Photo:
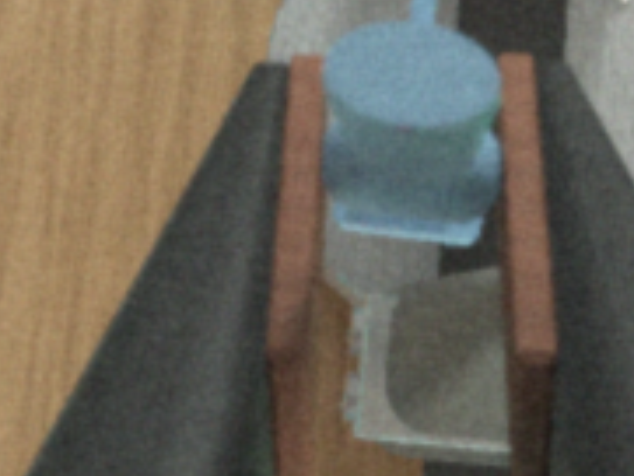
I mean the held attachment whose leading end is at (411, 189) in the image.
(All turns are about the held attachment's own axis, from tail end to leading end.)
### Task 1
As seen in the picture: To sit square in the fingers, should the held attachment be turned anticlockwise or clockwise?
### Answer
anticlockwise
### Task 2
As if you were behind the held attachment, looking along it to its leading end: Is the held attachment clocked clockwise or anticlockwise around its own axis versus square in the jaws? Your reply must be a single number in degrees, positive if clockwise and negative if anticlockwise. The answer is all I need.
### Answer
7
